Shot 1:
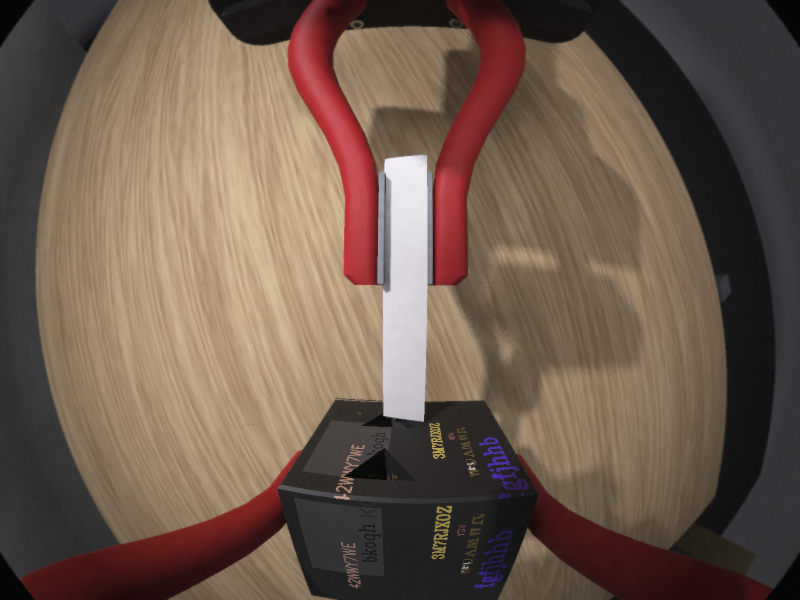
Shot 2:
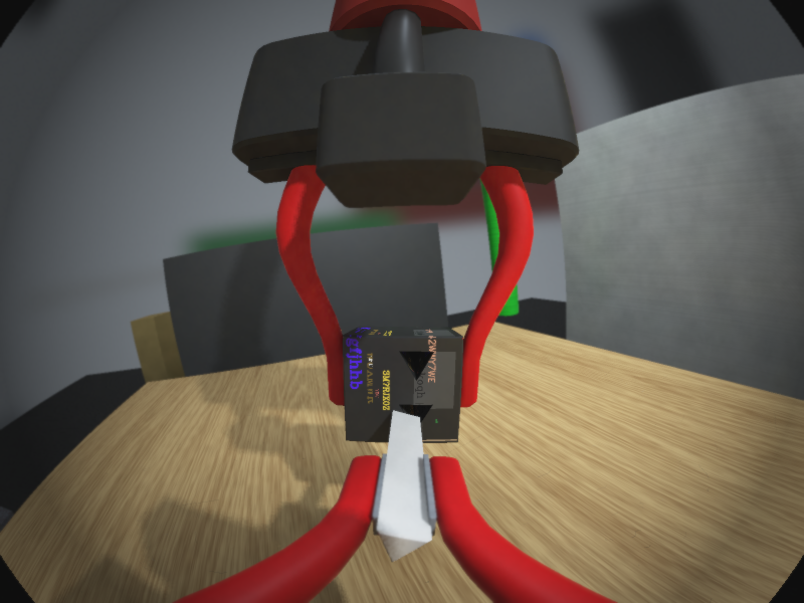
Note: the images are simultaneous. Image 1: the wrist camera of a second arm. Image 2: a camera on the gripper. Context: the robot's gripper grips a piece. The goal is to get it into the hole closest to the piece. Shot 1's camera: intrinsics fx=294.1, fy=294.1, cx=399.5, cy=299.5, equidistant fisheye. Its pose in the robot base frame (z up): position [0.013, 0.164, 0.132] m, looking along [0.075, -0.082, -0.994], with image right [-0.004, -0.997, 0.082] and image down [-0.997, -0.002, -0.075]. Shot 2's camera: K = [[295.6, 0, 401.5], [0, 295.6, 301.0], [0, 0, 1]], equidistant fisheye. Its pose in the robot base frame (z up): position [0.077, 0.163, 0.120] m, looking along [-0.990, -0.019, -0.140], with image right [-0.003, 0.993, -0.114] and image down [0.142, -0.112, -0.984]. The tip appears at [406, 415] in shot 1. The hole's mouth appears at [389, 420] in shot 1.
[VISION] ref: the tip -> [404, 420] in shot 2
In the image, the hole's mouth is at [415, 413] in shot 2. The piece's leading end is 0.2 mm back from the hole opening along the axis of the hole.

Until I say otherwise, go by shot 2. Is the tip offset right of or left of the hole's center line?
left
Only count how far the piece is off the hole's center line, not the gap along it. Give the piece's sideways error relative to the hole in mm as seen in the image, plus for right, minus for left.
-3.8 mm
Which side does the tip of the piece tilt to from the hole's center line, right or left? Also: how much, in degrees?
0°
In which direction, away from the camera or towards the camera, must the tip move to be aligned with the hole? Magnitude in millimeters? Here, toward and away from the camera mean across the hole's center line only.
towards, 2.2 mm
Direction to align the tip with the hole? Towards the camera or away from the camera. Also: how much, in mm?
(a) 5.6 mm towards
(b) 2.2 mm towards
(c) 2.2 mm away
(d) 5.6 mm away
b
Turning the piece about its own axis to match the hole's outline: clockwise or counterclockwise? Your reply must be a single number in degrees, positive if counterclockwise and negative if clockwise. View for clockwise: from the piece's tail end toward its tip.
+15
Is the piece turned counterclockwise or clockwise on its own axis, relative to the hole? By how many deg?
clockwise, 15°
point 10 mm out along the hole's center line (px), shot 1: [389, 376]
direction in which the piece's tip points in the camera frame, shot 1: [-0.01, 1.00, 0.06]
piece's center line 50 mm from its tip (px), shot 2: [400, 526]
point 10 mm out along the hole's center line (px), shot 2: [416, 426]
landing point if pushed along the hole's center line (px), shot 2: [404, 420]
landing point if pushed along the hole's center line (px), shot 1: [406, 416]
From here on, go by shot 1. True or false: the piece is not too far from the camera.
False
